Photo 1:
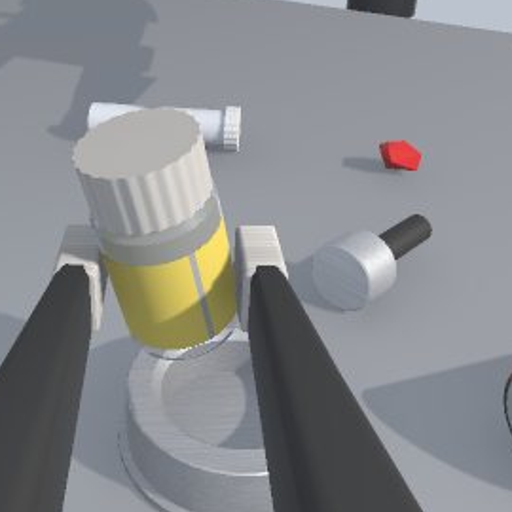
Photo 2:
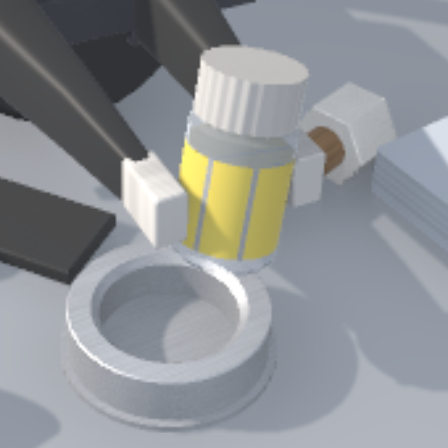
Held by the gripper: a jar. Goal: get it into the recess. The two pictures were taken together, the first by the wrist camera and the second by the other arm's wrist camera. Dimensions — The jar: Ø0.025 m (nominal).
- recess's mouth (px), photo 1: (236, 381)
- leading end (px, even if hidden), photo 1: (186, 320)
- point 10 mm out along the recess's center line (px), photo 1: (238, 346)
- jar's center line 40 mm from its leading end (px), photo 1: (144, 171)
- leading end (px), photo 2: (220, 253)
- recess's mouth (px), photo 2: (169, 305)
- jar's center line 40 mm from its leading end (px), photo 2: (250, 93)
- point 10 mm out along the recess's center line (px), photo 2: (170, 275)
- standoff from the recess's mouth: 15 mm
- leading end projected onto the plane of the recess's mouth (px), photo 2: (217, 299)
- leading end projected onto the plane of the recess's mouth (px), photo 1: (184, 372)
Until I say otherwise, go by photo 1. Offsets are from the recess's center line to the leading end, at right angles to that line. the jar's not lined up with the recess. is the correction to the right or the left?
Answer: to the right
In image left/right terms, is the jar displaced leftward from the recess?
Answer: Yes
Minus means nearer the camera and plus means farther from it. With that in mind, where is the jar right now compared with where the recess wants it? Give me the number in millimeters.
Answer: +2 mm
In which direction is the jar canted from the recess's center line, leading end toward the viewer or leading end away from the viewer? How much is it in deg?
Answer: away, 11°
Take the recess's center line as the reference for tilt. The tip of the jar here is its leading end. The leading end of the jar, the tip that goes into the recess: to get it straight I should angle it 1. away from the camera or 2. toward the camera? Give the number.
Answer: 2
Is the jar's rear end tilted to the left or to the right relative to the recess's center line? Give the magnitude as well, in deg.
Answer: left, 12°
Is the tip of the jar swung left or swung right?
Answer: It's swung right.
